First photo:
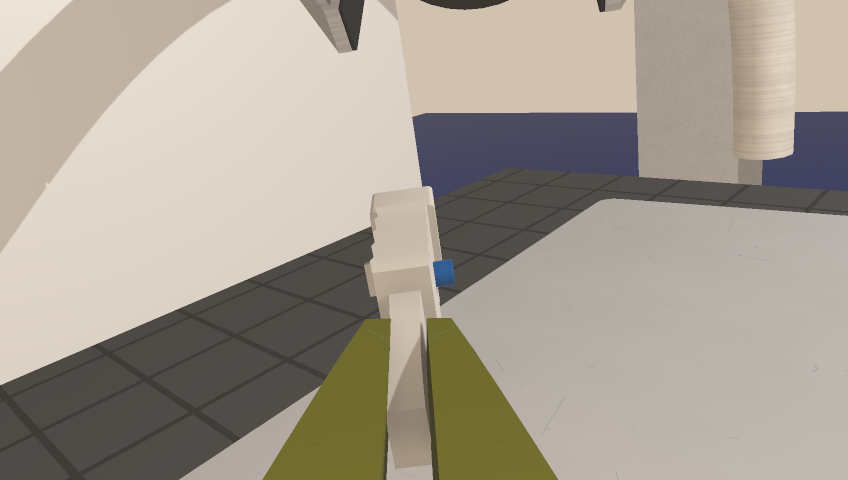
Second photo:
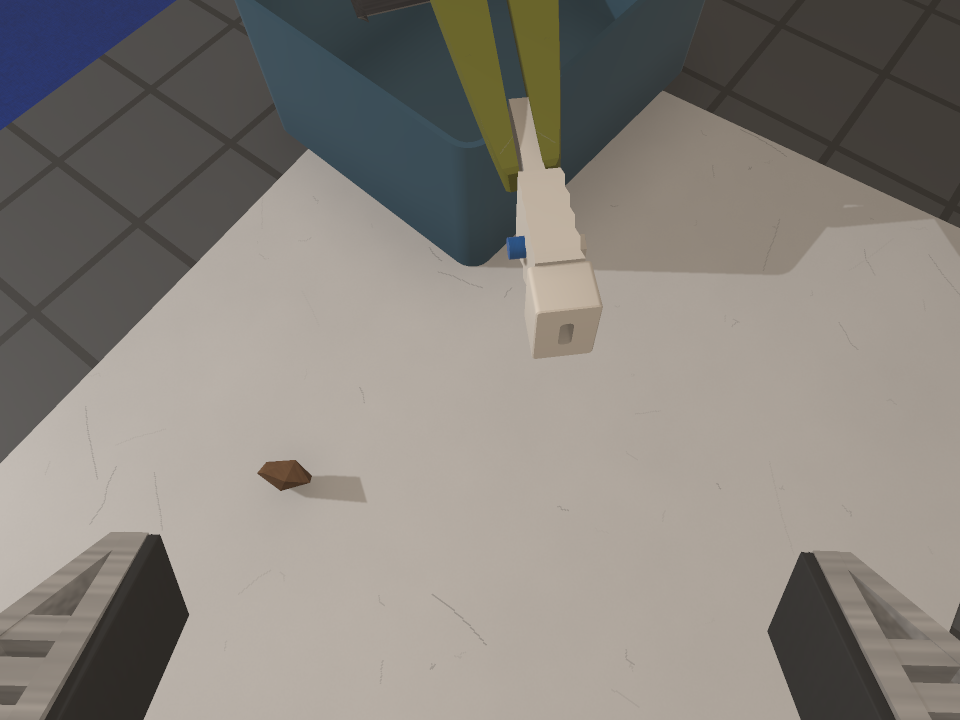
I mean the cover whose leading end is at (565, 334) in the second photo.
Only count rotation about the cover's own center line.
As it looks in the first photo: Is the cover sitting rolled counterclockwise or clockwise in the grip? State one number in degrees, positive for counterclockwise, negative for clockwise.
8.1
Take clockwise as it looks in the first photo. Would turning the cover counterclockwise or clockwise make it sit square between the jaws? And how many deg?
8.1 degrees clockwise
